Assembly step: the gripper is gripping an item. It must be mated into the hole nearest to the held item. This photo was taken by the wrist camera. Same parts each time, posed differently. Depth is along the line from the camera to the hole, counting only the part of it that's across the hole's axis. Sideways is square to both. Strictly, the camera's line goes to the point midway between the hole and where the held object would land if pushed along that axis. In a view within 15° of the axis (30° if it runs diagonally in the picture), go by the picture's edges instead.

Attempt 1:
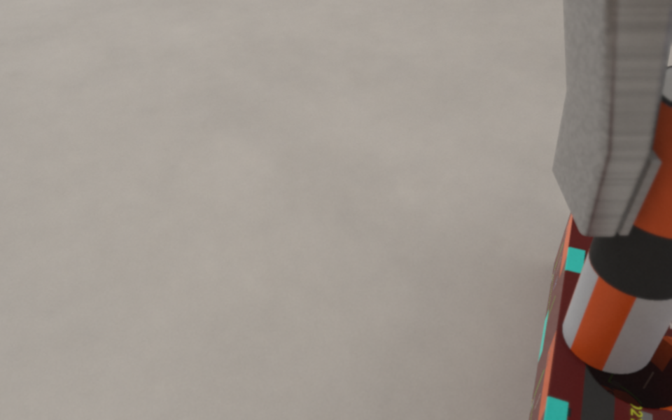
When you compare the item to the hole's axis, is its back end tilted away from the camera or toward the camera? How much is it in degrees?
0°
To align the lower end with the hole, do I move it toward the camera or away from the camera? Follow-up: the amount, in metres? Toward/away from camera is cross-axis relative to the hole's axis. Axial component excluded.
0.0021 m toward
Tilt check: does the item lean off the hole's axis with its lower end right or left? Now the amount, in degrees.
1° right
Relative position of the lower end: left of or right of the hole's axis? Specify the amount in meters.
0.0082 m left
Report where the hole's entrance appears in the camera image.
(636, 361)
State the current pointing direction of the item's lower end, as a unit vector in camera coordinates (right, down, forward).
[0.05, 0.75, 0.66]

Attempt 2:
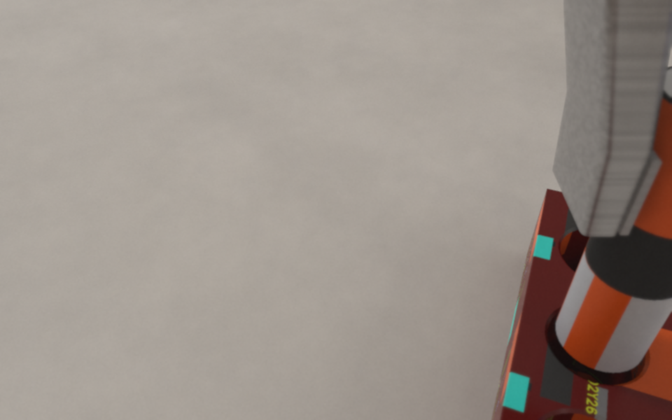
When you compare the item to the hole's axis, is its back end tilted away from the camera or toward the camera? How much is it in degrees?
0°
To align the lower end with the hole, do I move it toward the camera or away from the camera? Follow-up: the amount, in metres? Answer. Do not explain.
0.0000 m
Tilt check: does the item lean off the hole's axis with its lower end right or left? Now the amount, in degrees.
0°
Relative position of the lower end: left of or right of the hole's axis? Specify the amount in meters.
0.0000 m
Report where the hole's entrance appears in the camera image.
(596, 341)
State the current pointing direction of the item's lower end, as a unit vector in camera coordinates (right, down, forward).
[0.01, 0.75, 0.66]

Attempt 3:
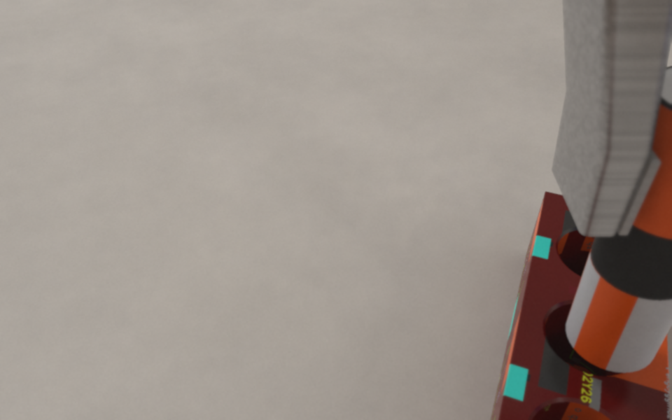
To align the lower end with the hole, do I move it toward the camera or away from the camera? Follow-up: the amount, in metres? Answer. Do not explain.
0.0053 m away
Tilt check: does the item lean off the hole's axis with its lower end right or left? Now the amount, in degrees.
2° right
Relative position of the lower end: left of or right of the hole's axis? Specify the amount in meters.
0.0039 m right
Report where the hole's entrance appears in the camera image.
(591, 335)
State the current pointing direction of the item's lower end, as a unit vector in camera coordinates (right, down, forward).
[0.07, 0.75, 0.66]

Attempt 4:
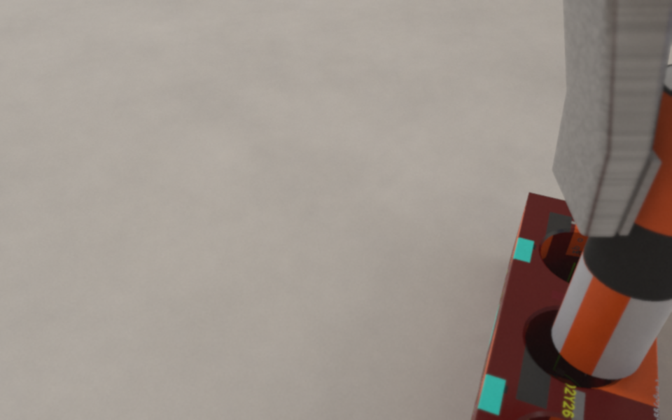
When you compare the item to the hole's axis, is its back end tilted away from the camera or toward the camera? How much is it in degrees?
2° away
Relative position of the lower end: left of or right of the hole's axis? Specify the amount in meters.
0.0041 m right
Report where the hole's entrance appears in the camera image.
(574, 344)
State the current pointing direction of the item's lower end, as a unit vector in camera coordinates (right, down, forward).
[-0.02, 0.78, 0.63]

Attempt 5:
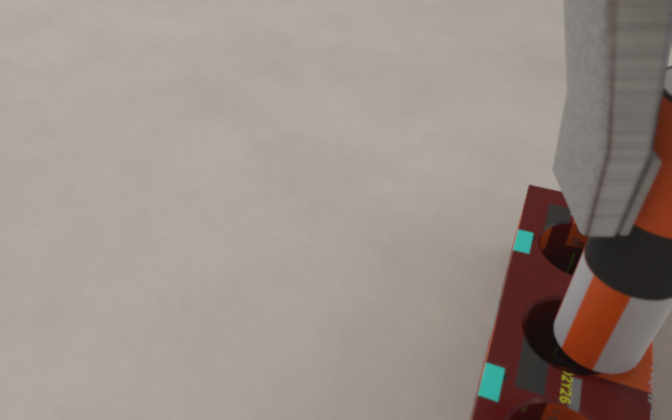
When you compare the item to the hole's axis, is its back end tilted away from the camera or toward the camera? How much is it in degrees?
1° away
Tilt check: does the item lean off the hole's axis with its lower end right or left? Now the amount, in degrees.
0°
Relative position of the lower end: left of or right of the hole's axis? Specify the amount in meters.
0.0056 m right
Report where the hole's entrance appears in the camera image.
(572, 333)
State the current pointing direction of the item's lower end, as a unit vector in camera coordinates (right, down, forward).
[0.00, 0.75, 0.66]

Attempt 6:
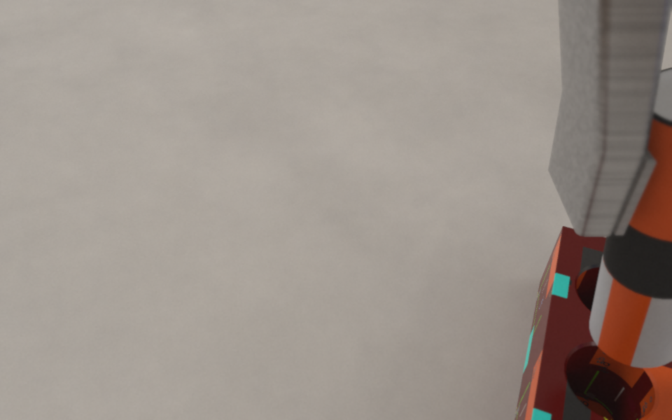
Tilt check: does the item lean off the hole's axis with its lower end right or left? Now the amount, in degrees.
8° right
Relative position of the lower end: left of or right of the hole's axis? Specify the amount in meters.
0.0016 m left
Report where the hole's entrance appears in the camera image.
(610, 380)
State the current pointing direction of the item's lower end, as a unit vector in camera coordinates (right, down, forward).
[0.19, 0.72, 0.67]

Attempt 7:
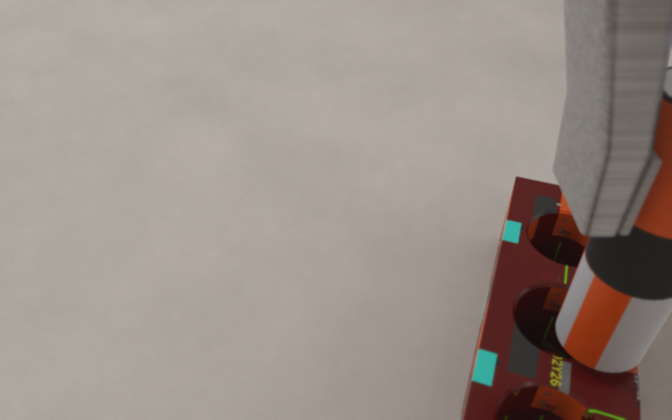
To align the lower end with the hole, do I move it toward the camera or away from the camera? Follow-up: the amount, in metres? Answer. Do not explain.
0.0027 m away
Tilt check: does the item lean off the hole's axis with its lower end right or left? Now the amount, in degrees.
0°
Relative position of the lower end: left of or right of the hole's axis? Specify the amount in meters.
0.0098 m right
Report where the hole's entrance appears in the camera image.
(560, 319)
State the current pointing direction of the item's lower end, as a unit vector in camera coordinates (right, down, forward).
[0.01, 0.75, 0.66]

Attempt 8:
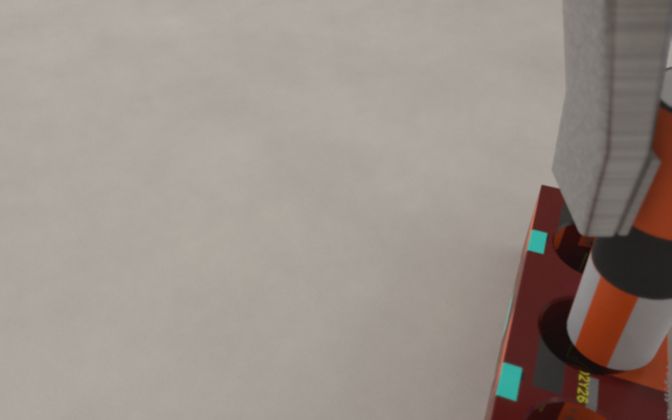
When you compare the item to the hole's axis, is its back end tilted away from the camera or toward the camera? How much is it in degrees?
3° toward
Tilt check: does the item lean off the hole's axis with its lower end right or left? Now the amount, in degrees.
2° right
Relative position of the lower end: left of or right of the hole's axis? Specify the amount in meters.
0.0048 m right
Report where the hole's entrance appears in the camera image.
(587, 333)
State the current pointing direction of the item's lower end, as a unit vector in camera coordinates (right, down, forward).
[0.08, 0.73, 0.67]
